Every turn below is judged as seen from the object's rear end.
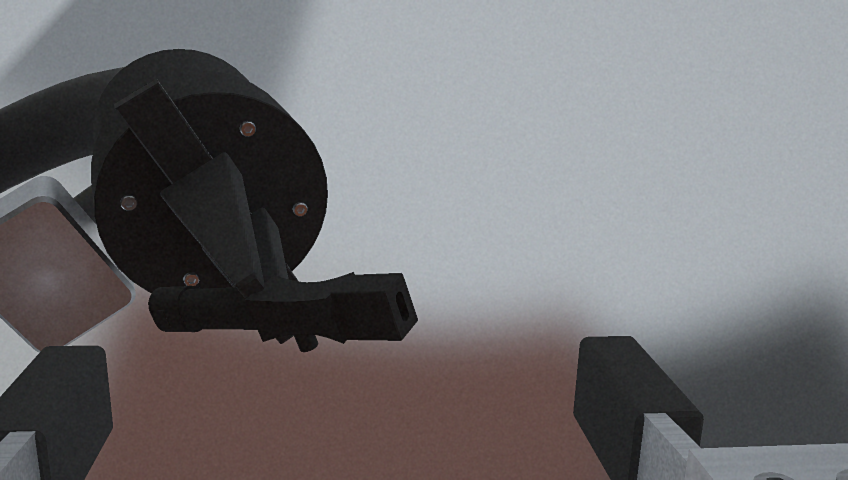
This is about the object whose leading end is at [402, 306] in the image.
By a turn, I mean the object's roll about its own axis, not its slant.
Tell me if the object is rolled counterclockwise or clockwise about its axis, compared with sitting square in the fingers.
counterclockwise

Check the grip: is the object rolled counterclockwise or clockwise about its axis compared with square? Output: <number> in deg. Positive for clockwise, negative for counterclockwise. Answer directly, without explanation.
-16
